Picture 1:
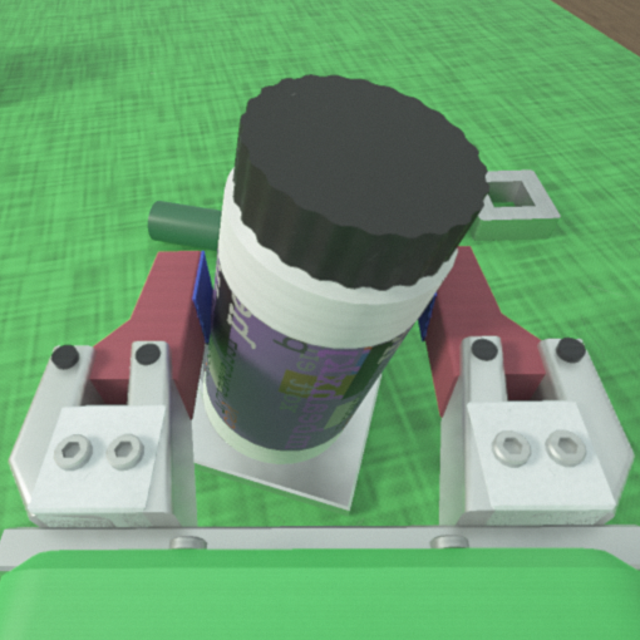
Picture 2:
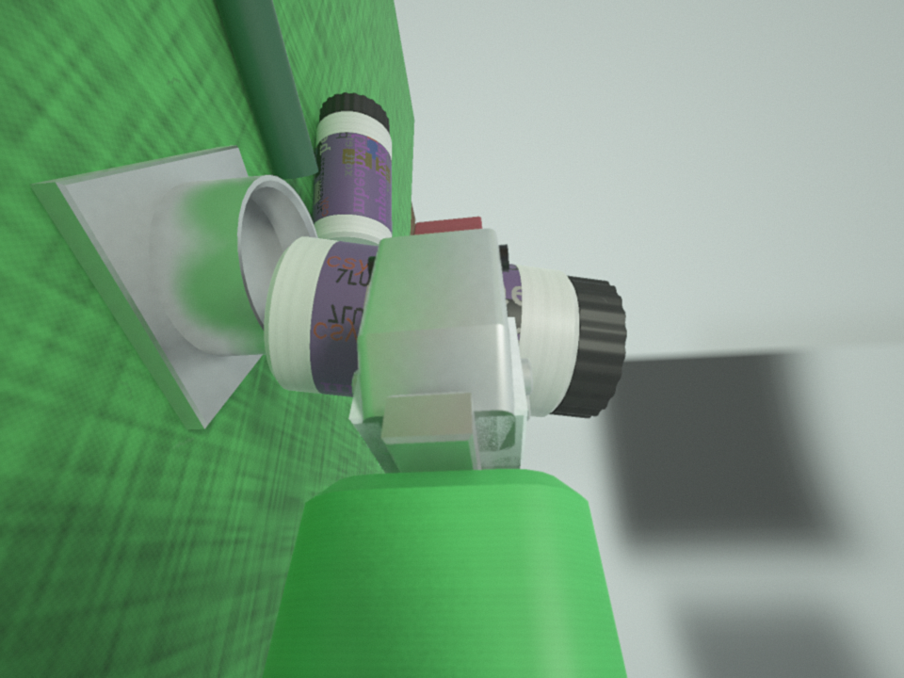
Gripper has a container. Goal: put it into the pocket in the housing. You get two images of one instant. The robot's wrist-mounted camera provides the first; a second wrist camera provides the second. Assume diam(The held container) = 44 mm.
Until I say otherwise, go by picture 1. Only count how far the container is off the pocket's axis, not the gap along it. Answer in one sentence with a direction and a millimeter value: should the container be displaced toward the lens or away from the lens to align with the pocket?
It should be displaced 19.6 mm away from the lens.

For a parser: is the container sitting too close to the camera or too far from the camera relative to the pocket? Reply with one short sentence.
It is too close to the camera.

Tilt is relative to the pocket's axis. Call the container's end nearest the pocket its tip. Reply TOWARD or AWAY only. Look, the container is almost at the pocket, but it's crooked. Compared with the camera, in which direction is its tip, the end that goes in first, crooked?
AWAY

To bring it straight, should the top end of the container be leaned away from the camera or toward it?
Lean it 4 degrees away from the camera.

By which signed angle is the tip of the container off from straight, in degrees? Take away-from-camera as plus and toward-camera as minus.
+4°

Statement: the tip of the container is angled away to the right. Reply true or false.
false
